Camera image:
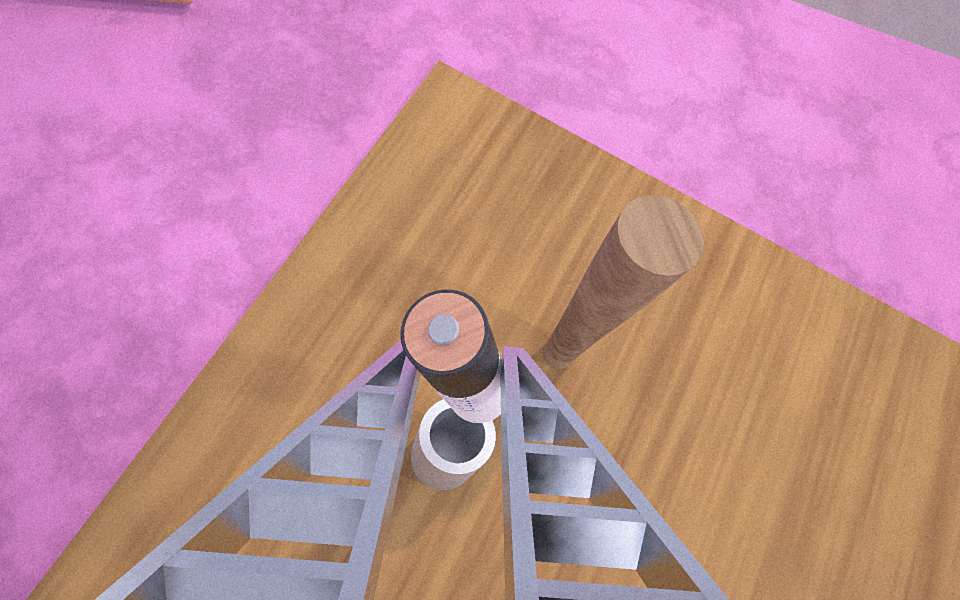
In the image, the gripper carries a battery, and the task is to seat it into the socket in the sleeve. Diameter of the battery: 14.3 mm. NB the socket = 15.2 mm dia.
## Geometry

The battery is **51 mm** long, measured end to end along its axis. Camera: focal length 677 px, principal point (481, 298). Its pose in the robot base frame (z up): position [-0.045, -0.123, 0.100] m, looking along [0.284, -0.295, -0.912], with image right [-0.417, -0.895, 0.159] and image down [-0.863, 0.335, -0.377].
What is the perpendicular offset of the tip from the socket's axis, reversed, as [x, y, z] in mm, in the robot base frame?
[-2.9, 2.3, 0.0]
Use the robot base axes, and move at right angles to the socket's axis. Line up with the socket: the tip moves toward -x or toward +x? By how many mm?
-x, 2.9 mm
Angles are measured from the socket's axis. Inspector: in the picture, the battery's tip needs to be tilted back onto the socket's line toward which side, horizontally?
Left
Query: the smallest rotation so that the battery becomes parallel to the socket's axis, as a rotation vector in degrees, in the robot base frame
[15, -3, 0]
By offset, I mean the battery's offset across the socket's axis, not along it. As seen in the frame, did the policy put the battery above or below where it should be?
Above
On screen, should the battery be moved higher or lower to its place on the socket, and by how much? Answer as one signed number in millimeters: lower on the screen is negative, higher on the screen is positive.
-3.6 mm
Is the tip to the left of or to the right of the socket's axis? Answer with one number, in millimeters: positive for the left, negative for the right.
-0.8
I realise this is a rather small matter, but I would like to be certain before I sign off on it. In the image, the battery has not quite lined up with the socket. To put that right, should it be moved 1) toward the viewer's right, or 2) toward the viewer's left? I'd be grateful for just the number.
2
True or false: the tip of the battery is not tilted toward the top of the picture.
False
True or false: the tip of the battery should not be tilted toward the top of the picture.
True
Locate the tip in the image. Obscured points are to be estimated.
(479, 391)
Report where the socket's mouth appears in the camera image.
(457, 434)
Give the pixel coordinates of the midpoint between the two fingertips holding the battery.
(462, 356)
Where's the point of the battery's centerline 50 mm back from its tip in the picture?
(444, 331)
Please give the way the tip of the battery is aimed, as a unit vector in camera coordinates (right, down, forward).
[0.11, 0.32, 0.94]
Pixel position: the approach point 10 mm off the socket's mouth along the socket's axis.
(462, 427)
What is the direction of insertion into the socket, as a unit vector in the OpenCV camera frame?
[-0.16, 0.38, 0.91]
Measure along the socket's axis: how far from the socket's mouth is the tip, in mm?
Hard to tell when looking along the axis: probably 27 to 47 mm. A side view would help.
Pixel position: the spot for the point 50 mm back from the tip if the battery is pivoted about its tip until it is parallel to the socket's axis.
(528, 313)
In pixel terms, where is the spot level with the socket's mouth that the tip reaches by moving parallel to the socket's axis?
(461, 421)
